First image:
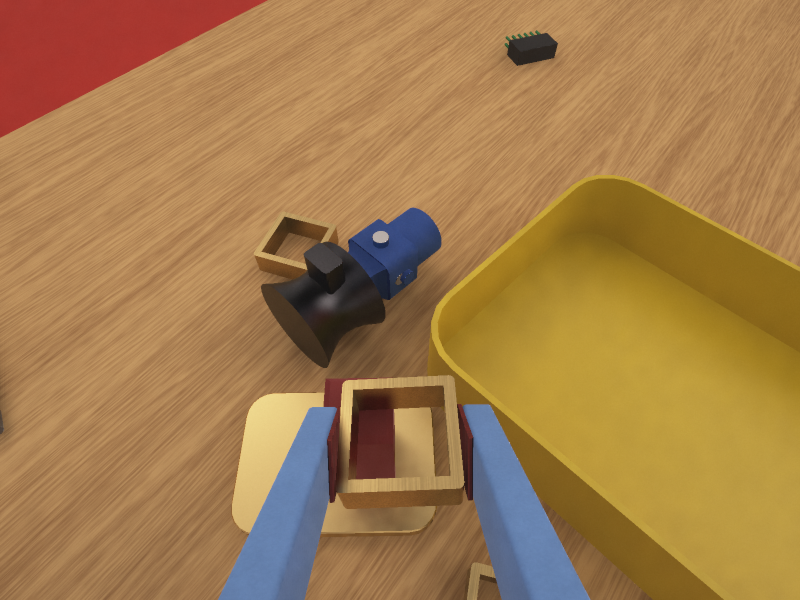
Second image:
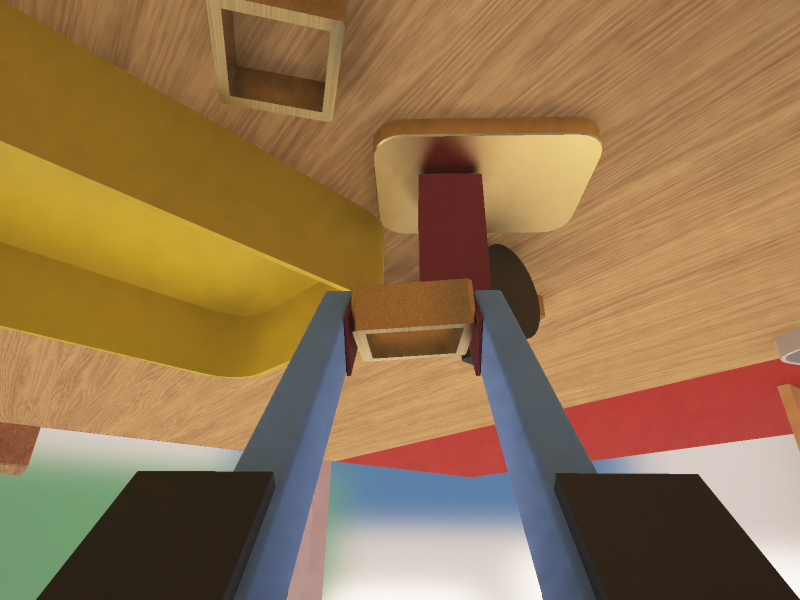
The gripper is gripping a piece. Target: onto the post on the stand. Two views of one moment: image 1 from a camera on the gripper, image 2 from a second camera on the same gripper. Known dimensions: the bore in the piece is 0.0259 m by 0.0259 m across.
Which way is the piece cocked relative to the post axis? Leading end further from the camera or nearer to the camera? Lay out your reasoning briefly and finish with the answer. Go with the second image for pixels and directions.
If it were straight, the piece would be seen about 64° from end-on
It's seen about 69° from end-on
Its rear end leans 69 - 64 = 5° further from the camera, so its leading end points nearer to the camera
=> nearer
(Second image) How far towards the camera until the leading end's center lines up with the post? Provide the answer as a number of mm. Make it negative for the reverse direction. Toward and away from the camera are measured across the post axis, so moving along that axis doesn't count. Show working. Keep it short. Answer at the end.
The second image: leading end at (411, 303), post at (453, 313)
The first image: leading end at (402, 449), post at (357, 407)
Let g be the gap along the axis, d the offset away from the second image's camera, and s the offset to the right in the second image
s ≈ -12.9 mm
In the second image it looks -3.5 mm out along the axis: 0.91 g + 0.42 d + 0.02 s = -3.5
In the first image it looks -14.2 mm out along the axis: 0.39 g + 0.91 d + 0.15 s = -14.2
Solving: g = 3.3 mm, d = -14.9 mm
=> -14.9
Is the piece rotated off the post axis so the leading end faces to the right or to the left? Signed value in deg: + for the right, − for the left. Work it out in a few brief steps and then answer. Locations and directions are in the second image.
Leading end at (411, 303)
10 mm back along its center line: (413, 335)
If it were straight, that would be at (411, 334)
The difference has a component of 2.2 px to the right
At about 3.48 px/mm, that's 2.2 / 3.48 = 0.6 mm
Its rear end leans asin(0.6 / 10) = 3° that way, so its leading end points to the left
=> -3
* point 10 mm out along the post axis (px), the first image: (354, 394)
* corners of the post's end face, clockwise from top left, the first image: (330, 381), (386, 380), (386, 435), (326, 436)
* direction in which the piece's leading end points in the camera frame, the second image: [-0.06, -0.93, 0.36]
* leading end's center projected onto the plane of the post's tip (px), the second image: (411, 293)
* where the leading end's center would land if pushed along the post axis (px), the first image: (402, 452)
